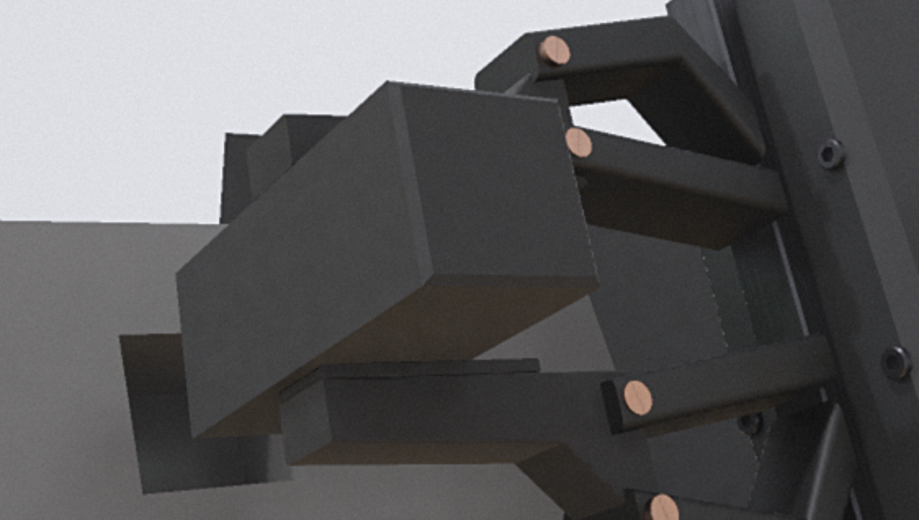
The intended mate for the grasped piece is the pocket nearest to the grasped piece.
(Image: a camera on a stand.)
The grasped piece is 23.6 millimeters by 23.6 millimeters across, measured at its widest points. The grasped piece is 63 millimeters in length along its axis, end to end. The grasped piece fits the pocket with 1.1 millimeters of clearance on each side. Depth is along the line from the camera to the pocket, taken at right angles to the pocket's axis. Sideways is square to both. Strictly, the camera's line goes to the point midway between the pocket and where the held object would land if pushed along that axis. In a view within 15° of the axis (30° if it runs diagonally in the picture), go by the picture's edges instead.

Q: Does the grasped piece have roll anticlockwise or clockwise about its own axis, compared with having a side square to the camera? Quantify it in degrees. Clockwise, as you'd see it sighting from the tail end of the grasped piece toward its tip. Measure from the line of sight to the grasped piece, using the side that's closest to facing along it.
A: 31° clockwise
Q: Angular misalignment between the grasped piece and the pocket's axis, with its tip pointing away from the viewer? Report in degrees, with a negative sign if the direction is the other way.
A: +6
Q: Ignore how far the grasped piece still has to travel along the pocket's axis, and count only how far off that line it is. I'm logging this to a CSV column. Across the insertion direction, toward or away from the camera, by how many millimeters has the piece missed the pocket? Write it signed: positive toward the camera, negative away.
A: 0.8
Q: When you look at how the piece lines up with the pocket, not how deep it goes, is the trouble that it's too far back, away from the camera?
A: No
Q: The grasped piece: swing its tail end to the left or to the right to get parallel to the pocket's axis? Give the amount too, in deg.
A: 9° left
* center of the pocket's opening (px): [212, 407]
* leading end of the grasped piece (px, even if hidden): [258, 354]
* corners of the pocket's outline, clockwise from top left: [118, 334], [273, 330], [306, 479], [142, 494]
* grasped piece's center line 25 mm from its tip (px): [339, 296]
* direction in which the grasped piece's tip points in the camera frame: [-0.55, 0.42, 0.72]
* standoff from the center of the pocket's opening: 19.4 mm
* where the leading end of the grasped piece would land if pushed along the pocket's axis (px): [213, 413]
